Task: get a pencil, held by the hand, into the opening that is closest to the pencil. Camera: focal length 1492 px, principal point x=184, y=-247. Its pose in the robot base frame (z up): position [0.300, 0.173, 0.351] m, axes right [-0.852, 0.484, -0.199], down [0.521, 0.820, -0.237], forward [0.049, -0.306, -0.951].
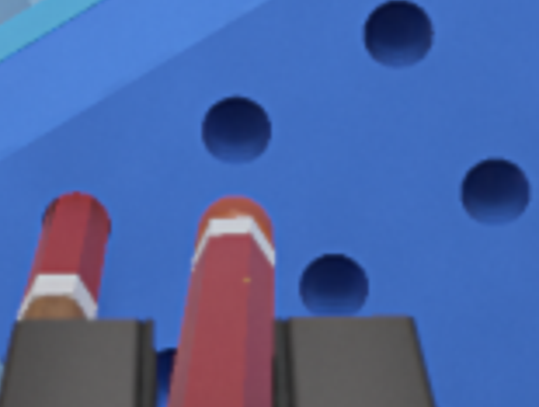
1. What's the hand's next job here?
Tilt the pencil's rear end 8 degrees further from the camera, pivoting on its leading end. Shift the pencil 0.9 mm to the right and 4.8 mm nearer to the camera. Then guide it straight in.
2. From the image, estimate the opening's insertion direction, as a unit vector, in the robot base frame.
[0.00, -0.36, -0.93]
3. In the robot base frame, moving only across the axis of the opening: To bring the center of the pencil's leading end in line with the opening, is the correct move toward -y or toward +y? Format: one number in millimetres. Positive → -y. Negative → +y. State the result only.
3.6
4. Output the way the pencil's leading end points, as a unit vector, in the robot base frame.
[0.03, -0.23, -0.97]
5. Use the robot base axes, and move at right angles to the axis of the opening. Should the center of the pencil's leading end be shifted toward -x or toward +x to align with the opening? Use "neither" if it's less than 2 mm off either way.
-x
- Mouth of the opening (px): x=236, y=130
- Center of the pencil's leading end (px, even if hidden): x=235, y=232
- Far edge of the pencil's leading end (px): x=237, y=262
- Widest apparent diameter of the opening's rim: 70 px
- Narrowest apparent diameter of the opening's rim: 68 px
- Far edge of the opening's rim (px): x=238, y=165
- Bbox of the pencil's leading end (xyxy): [206, 202, 265, 262]
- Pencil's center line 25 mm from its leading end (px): x=230, y=296
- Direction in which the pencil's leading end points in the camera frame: [0.06, 0.06, 1.00]
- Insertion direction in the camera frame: [0.01, -0.07, 1.00]
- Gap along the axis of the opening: 22.5 mm
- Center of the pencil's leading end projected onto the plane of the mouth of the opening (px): x=231, y=166
